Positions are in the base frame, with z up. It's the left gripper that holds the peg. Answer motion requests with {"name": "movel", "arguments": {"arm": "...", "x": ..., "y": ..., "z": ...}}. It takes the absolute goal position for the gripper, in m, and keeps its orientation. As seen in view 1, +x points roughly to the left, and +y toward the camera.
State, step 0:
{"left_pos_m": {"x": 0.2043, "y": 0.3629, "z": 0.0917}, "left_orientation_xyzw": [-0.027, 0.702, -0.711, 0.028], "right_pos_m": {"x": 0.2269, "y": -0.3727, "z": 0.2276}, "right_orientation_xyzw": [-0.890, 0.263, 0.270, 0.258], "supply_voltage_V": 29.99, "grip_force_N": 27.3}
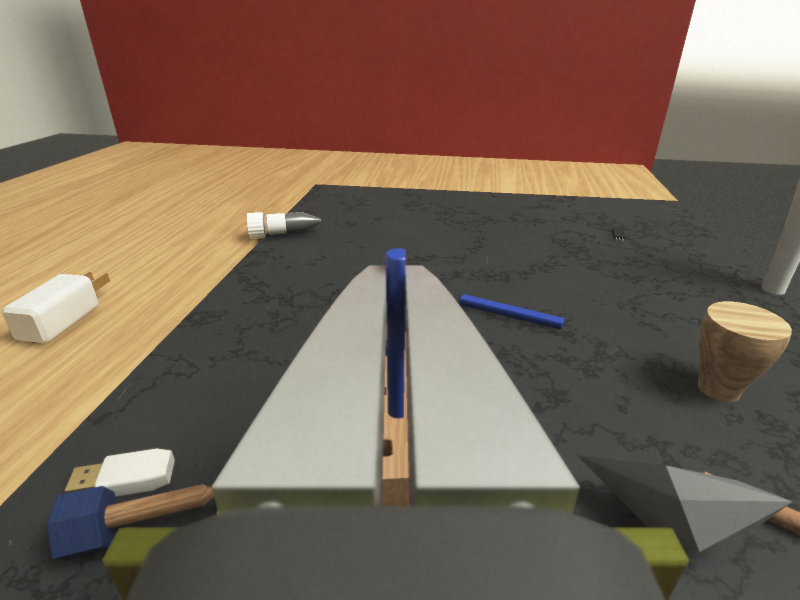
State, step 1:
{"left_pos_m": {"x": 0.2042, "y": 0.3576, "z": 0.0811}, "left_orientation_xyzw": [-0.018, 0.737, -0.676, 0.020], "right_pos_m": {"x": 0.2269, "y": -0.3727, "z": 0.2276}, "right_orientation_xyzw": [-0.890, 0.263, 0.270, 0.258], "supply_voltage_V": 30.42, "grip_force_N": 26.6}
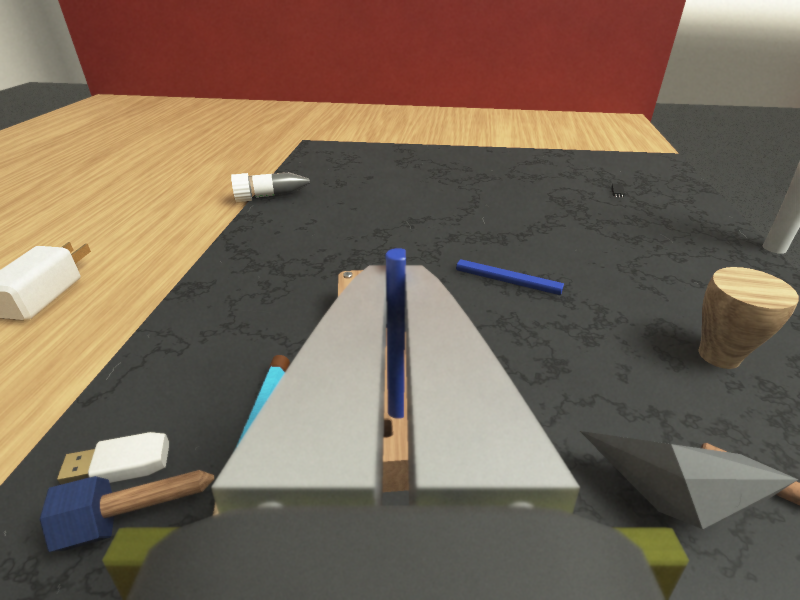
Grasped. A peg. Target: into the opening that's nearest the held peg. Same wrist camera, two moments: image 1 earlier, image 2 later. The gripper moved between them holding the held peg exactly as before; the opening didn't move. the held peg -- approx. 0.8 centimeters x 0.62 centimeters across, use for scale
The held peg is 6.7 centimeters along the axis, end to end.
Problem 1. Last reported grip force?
26.6 N
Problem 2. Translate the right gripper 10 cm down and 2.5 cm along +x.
{"name": "movel", "arguments": {"arm": "right", "x": 0.2519, "y": -0.3727, "z": 0.1276}}
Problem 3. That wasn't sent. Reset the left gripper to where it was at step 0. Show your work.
Now at {"x": 0.2042, "y": 0.3576, "z": 0.0811}
Move by {"x": 0.0001, "y": 0.0053, "z": 0.0106}
x: 0.2042 + 0.0001 = 0.2043
y: 0.3576 + 0.0053 = 0.3629
z: 0.0811 + 0.0106 = 0.0917
Final answer: {"name": "movel", "arguments": {"arm": "left", "x": 0.2043, "y": 0.3629, "z": 0.0917}}
